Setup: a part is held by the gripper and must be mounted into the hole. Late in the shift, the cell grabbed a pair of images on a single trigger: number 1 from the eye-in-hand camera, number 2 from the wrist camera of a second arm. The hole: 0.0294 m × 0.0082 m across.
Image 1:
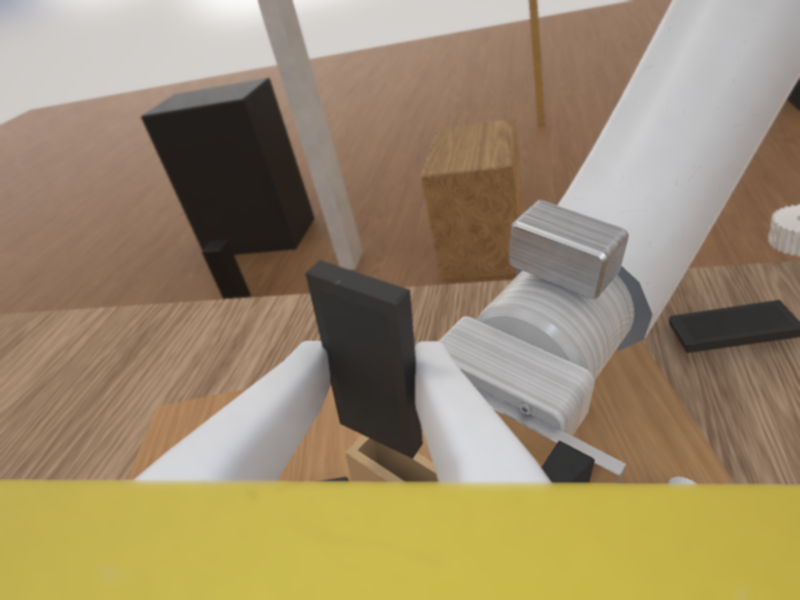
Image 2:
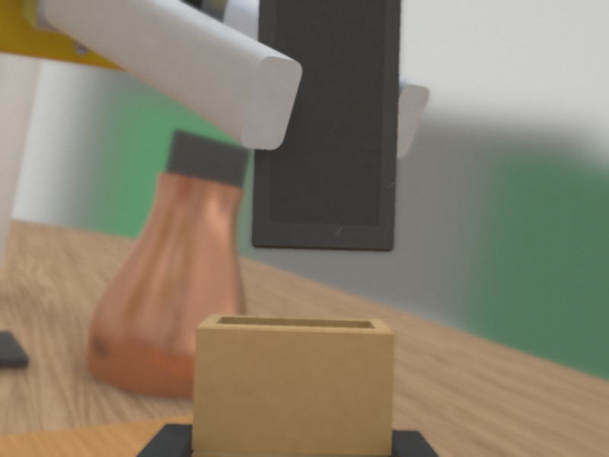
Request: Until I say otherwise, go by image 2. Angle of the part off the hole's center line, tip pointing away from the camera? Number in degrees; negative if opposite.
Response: 0
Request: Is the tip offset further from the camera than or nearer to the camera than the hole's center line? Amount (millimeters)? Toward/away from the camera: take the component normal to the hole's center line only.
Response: 1.9 mm further
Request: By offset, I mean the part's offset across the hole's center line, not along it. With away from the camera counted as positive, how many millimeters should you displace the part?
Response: -1.9 mm
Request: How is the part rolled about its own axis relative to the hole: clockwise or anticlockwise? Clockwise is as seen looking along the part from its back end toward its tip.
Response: Anticlockwise
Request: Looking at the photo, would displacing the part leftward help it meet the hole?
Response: Yes
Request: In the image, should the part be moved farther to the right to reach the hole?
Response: No
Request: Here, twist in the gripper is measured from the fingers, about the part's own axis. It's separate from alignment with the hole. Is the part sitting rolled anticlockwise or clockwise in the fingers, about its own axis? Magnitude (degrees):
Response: 31° clockwise
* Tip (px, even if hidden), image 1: (380, 435)
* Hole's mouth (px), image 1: (398, 463)
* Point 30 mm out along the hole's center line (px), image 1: (391, 405)
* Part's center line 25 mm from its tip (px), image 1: (372, 382)
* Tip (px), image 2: (321, 250)
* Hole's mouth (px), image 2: (295, 322)
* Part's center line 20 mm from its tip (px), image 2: (324, 147)
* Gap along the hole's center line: 13.9 mm
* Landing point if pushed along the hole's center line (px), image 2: (319, 321)
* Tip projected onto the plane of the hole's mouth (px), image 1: (384, 460)
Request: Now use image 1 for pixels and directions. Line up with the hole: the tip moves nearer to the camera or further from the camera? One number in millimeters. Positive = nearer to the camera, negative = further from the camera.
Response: 2.0
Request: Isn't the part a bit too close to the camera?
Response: No
